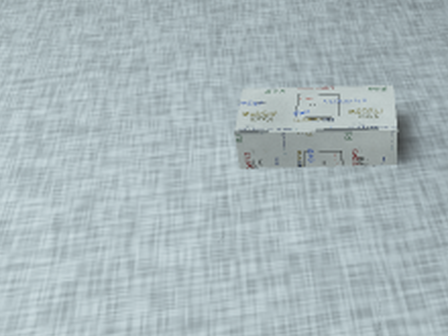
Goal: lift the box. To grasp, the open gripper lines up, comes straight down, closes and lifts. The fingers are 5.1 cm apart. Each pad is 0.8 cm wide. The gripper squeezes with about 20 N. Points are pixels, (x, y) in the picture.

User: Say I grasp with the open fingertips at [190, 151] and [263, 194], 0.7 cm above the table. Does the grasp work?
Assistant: No.
